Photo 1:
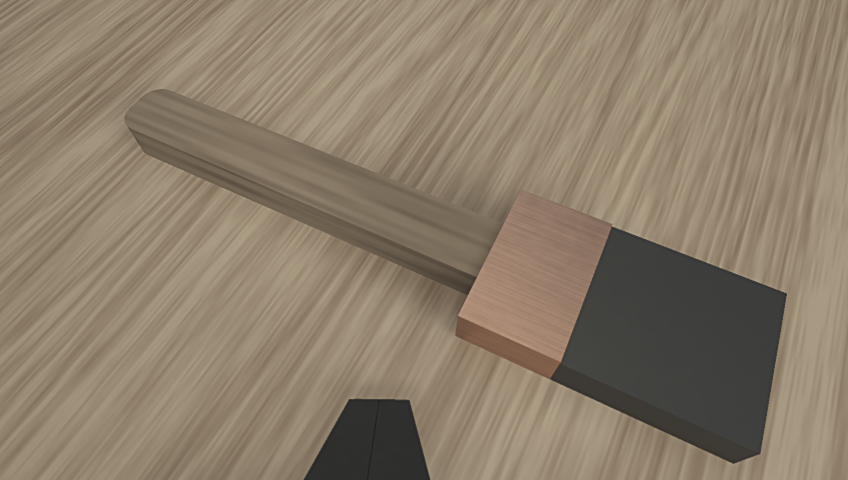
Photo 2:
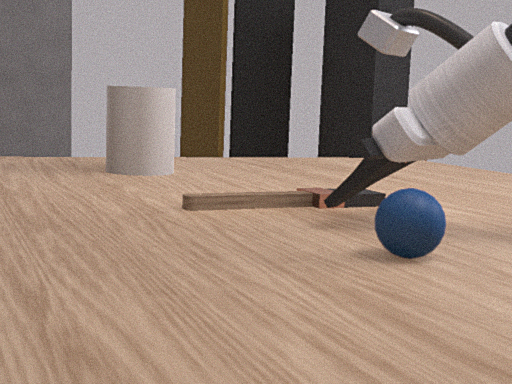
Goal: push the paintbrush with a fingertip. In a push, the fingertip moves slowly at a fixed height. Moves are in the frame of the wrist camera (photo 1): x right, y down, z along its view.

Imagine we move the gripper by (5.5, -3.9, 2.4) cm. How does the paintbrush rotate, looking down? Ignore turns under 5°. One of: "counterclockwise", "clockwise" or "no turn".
counterclockwise

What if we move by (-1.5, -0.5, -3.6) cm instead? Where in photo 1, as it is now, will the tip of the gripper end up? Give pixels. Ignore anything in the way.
(271, 449)
